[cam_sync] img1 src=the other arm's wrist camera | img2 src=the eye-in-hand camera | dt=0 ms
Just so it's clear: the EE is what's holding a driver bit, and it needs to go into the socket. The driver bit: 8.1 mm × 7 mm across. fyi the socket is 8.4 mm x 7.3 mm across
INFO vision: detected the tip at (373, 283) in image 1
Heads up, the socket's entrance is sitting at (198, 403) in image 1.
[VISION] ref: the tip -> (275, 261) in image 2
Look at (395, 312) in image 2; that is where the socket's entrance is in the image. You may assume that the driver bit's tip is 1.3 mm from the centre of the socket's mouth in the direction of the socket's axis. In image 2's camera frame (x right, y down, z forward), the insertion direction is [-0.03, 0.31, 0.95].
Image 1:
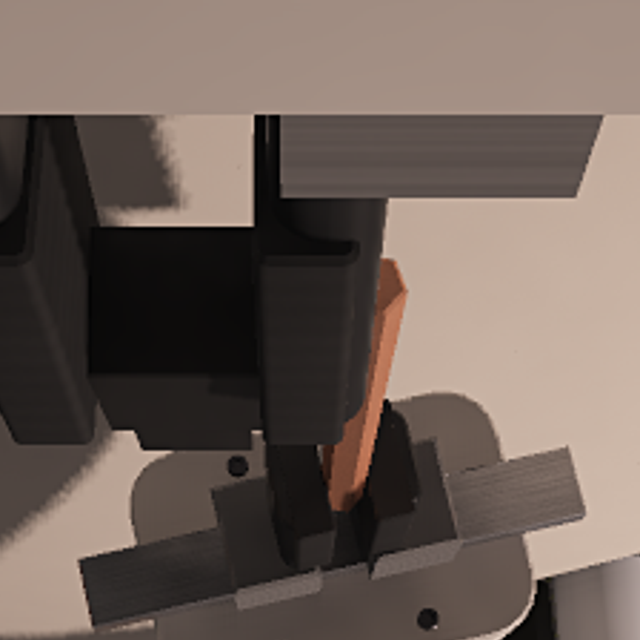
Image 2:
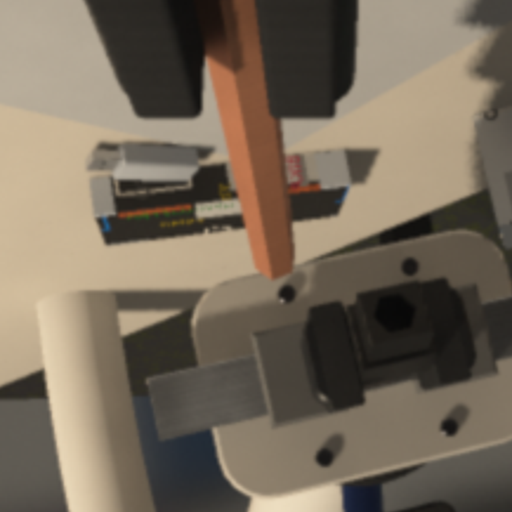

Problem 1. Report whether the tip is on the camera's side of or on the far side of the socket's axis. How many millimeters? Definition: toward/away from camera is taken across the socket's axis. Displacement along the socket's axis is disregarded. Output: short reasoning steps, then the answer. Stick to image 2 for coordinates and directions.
Image 2: tip at (275, 261), socket at (395, 312)
Image 1: tip at (373, 283), socket at (198, 403)
Let g be the gap along the axis, d the offset away from image 2's camera, and s the offset to the right in image 2
s ≈ -22.5 mm
In image 2 it looks 4.5 mm out along the axis: 0.32 g + 0.92 d + 0.21 s = 4.5
In image 1 it looks -8.5 mm out along the axis: 0.37 g - 0.93 d + 0.01 s = -8.5
Solving: g = 1.5 mm, d = 9.5 mm
Answer: 9.5 mm to the far side

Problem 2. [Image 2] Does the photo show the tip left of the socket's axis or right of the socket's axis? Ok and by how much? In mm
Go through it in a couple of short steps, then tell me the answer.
Tip at (275, 261), socket at (395, 312)
Gap along the axis ≈ 1.3 mm
Pushed straight in, it lands at (275, 264)
Its miss has a component of 119.5 px left
Scale that way ≈ 5.31 px/mm
Offset = 119.5 / 5.31 = 22.5 mm
Answer: 22.5 mm left

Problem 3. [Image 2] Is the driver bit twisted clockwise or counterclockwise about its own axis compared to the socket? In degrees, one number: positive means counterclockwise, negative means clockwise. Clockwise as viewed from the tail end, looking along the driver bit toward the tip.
10

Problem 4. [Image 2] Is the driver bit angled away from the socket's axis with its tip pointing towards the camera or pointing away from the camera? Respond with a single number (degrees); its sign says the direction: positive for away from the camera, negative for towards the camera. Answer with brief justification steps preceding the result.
If it were straight, the driver bit would be seen about 22° from end-on
It's seen about 22° from end-on
Its tail end leans 22 - 22 = 0°
Answer: 0
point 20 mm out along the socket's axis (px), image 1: (212, 462)
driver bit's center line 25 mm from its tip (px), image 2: (265, 204)
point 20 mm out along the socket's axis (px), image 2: (403, 274)
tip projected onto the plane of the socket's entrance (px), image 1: (374, 278)
